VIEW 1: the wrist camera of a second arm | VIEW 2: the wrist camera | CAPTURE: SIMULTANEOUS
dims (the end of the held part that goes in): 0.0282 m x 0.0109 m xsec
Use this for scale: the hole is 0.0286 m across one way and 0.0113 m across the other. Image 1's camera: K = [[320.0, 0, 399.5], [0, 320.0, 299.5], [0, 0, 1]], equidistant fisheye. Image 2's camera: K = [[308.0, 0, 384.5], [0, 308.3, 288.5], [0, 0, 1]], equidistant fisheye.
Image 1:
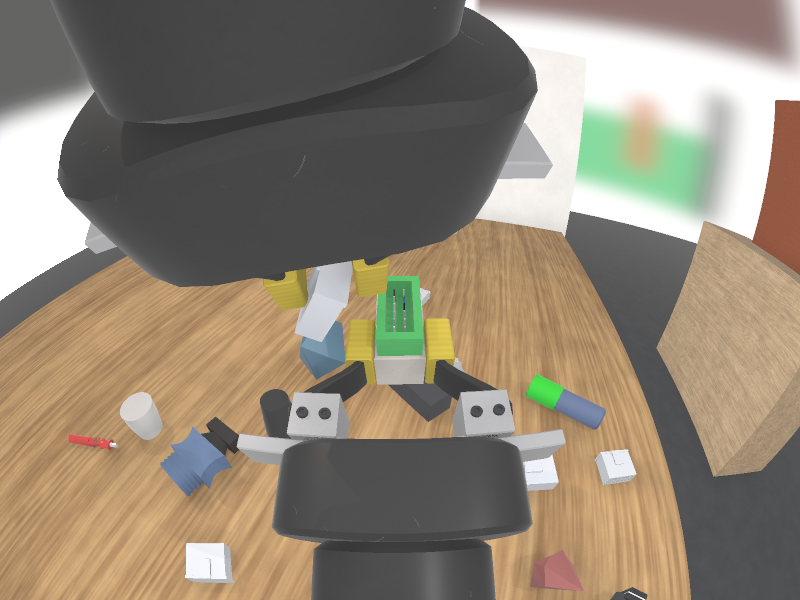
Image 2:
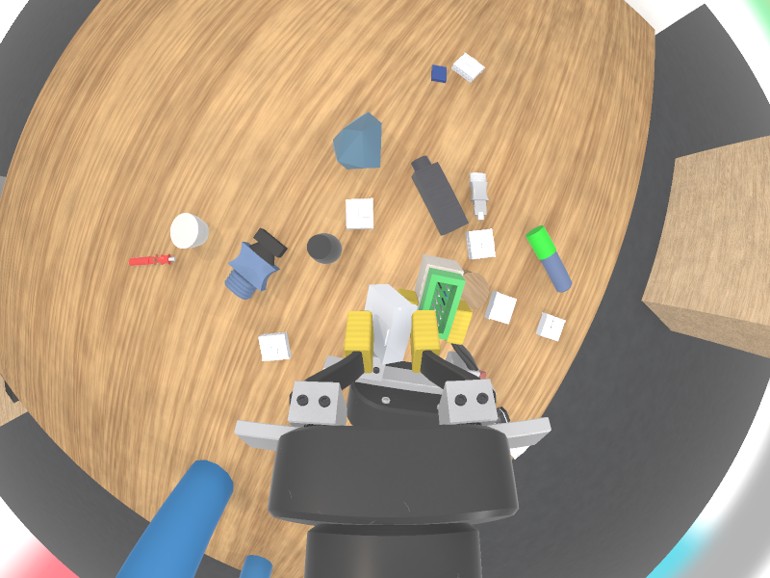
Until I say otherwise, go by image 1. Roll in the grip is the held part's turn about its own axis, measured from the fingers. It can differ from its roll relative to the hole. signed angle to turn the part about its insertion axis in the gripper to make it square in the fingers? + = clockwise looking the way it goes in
-14°
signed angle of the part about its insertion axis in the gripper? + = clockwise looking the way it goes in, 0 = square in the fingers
+14°
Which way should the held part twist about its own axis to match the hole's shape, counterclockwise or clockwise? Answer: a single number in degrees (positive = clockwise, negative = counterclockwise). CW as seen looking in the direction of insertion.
0
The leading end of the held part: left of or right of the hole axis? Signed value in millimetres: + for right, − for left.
-34.8
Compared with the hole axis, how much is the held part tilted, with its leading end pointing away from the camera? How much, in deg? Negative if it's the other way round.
7
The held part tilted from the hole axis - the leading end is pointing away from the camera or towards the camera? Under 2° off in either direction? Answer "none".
Away
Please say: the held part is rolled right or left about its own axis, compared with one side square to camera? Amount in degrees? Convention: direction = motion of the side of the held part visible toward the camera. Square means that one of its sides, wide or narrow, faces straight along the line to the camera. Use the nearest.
12° right
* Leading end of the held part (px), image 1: (314, 309)
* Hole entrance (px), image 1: (399, 304)
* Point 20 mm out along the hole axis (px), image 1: (398, 267)
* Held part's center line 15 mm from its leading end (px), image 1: (326, 286)
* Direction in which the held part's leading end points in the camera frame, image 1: [-0.49, 0.59, 0.64]
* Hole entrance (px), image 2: (440, 308)
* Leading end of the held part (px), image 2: (373, 309)
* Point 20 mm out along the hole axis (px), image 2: (446, 326)
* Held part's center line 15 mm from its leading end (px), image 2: (387, 324)
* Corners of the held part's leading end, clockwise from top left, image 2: (369, 284), (388, 283), (377, 331), (359, 333)
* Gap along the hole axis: 3.5 mm
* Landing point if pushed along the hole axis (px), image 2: (373, 306)
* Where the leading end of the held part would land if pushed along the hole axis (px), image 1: (315, 315)
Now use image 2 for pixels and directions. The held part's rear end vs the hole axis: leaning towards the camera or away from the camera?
Away
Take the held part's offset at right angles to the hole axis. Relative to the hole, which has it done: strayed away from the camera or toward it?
toward
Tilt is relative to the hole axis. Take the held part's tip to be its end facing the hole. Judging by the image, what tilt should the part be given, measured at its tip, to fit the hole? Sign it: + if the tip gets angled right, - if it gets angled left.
28°
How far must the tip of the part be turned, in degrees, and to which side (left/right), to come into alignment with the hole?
28 degrees, right
